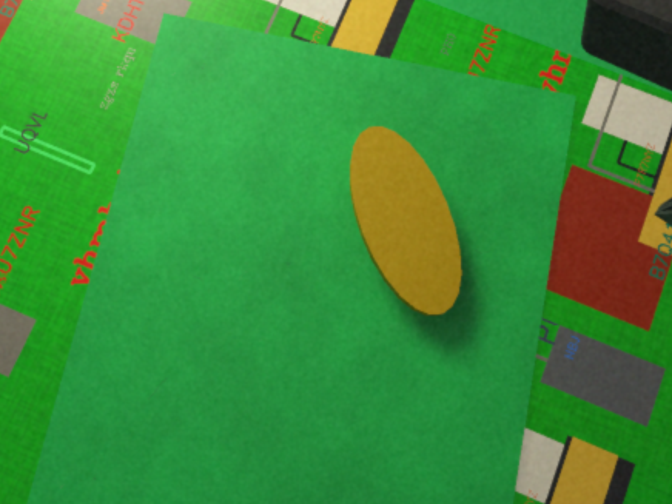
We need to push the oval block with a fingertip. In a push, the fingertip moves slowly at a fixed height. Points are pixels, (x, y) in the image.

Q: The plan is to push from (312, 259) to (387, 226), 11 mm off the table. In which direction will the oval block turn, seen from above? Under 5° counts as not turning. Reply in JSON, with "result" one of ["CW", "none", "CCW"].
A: {"result": "none"}

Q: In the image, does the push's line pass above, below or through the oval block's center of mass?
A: Through it

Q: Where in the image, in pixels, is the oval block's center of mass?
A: (403, 220)
